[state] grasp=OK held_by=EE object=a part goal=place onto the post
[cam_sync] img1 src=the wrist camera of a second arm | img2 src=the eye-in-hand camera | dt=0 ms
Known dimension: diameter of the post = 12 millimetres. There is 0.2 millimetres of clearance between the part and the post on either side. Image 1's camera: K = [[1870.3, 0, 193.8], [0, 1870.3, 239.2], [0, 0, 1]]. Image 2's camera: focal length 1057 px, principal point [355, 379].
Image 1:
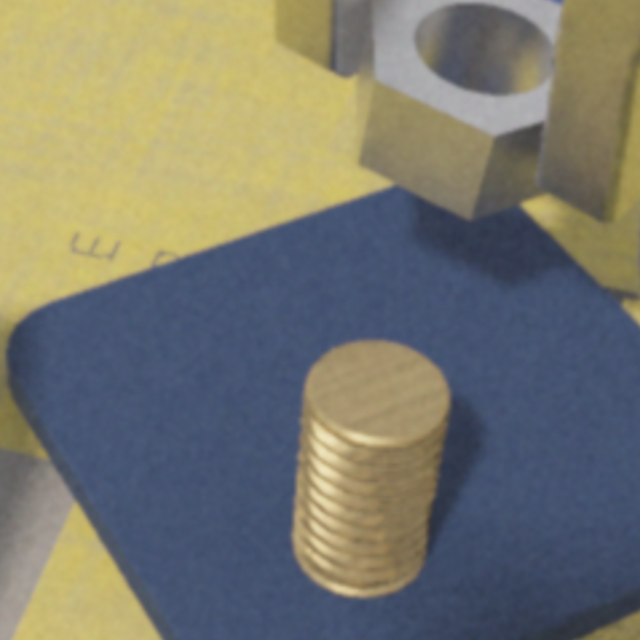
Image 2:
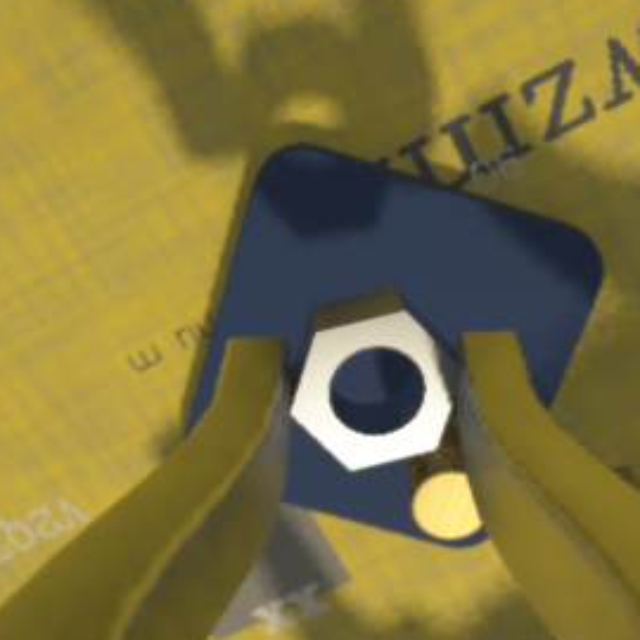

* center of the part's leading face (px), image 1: [462, 135]
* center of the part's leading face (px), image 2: [368, 361]
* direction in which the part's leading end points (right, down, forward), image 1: [-0.09, 0.69, 0.72]
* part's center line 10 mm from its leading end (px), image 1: [484, 49]
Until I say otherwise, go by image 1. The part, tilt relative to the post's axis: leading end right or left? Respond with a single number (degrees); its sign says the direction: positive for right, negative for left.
-5
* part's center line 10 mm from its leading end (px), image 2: [377, 391]
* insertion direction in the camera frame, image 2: [0.01, -0.39, 0.92]
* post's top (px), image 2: [451, 506]
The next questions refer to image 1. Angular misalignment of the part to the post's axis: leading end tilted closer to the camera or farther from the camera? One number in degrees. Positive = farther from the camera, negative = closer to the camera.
3
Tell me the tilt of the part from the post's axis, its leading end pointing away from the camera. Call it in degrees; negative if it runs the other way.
3
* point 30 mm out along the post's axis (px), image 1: [415, 92]
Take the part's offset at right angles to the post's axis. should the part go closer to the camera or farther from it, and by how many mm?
closer to the camera, 27.6 mm
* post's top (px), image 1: [378, 388]
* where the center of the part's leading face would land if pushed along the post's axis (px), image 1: [455, 179]
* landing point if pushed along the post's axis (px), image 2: [368, 347]
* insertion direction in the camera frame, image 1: [-0.02, 0.74, 0.67]
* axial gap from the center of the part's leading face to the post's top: 5.3 mm
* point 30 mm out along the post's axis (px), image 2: [470, 630]
